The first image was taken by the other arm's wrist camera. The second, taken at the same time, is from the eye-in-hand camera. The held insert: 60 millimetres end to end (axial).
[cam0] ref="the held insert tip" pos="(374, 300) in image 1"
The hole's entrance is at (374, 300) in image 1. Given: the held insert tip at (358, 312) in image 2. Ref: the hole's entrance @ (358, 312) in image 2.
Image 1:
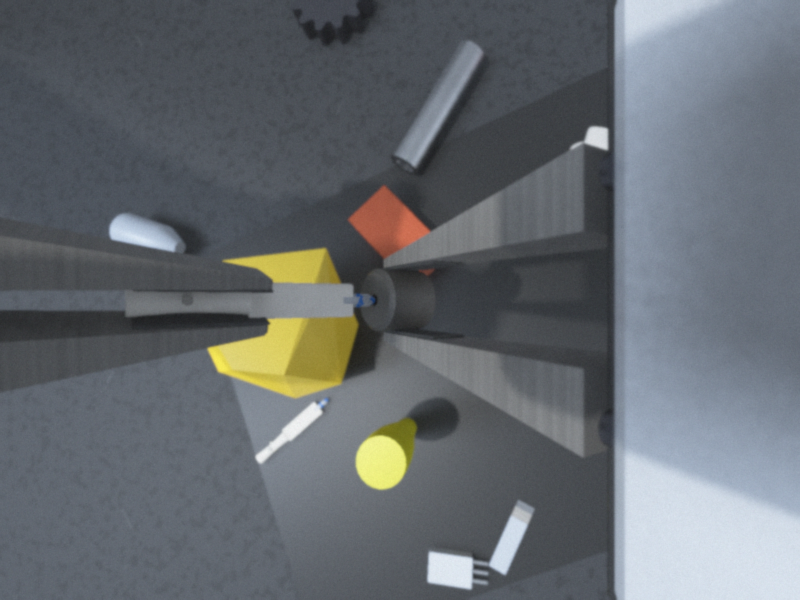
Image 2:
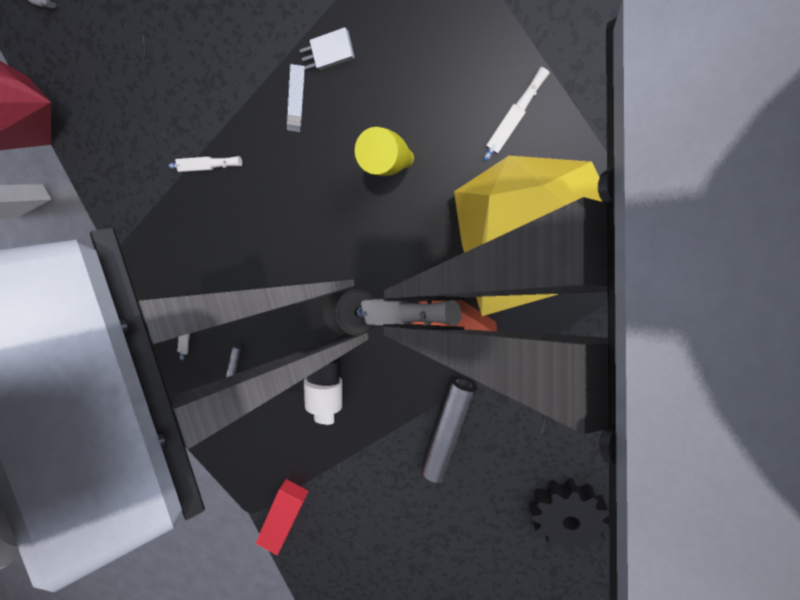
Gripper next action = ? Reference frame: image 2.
It's lined up and straight, so slide it straight in.
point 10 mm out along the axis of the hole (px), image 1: (344, 300)
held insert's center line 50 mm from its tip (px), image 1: (181, 300)
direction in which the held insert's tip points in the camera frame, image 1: [0.80, 0.00, 0.59]
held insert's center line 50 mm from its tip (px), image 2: (431, 312)
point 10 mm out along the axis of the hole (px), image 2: (369, 312)
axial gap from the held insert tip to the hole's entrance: 0.0002 m
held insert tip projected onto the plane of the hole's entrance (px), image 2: (358, 312)
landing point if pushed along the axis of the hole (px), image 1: (374, 300)
